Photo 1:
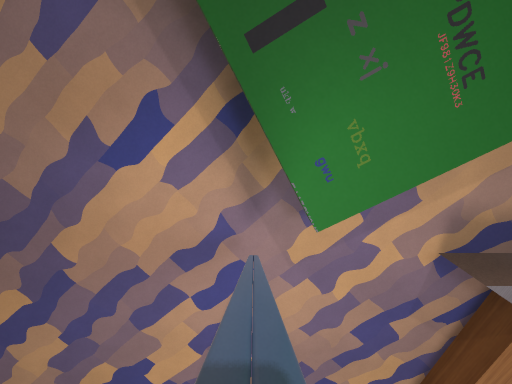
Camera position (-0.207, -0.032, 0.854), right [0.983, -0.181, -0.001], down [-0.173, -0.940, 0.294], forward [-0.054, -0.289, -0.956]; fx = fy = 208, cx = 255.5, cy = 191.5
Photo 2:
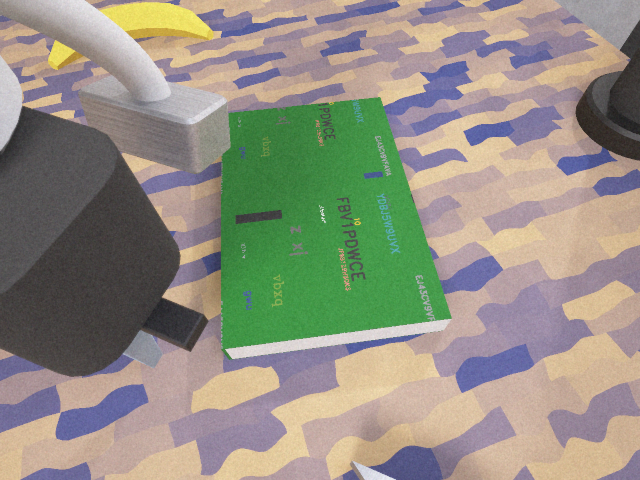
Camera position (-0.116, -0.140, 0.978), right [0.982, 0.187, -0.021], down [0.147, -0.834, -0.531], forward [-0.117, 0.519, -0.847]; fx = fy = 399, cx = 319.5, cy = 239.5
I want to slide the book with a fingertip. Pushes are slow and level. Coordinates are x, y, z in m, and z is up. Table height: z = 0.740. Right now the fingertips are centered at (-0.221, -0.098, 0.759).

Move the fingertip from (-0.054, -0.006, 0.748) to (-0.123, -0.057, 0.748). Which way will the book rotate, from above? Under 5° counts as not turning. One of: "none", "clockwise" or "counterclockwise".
clockwise
